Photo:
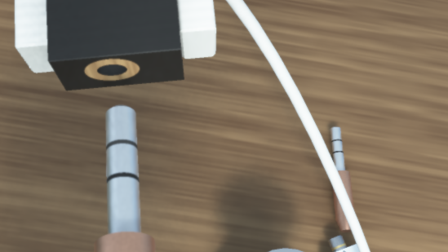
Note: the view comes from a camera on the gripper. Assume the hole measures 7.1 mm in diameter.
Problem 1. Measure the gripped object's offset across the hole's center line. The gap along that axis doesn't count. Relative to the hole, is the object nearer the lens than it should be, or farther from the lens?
Nearer
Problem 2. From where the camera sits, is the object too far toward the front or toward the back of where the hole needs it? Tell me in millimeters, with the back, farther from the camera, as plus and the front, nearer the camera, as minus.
-11.6 mm
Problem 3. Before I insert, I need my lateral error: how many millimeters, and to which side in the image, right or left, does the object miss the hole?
1.3 mm, right
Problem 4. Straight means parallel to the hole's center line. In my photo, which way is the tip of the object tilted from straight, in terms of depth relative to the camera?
Away from the camera
